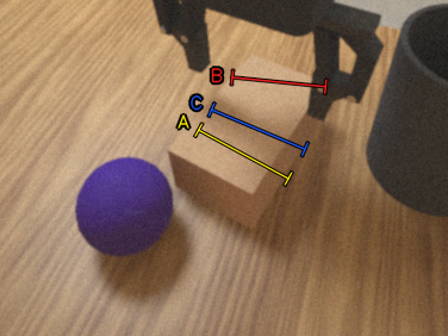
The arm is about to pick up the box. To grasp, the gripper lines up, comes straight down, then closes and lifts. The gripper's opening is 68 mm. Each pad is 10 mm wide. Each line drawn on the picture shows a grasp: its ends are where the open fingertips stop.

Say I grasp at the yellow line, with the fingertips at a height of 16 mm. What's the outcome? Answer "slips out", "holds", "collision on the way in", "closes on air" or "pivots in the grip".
holds
